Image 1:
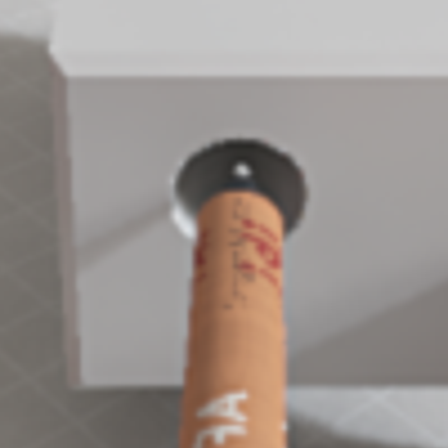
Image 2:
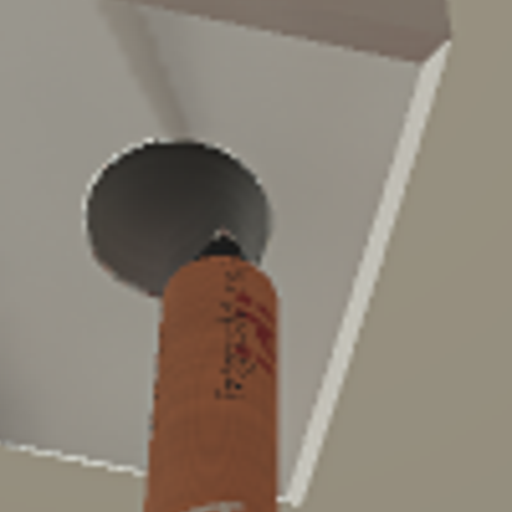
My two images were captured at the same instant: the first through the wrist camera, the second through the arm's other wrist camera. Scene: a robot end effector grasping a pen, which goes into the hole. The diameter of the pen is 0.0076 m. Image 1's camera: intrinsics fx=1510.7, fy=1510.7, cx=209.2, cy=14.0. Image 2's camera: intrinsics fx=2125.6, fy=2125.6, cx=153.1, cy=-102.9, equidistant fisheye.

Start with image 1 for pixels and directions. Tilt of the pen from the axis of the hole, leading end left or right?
Right
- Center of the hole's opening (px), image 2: [177, 221]
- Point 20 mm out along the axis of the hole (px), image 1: [243, 335]
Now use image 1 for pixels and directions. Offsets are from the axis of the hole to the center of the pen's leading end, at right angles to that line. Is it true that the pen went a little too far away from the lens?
No
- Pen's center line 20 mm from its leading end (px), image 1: [236, 304]
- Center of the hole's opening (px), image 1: [239, 197]
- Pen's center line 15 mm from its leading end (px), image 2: [218, 354]
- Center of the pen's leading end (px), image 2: [223, 233]
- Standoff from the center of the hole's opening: 0.02 cm
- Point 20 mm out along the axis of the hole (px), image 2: [161, 396]
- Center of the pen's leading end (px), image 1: [240, 169]
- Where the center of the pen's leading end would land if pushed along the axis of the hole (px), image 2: [223, 231]
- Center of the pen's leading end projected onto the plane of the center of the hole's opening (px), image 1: [240, 168]
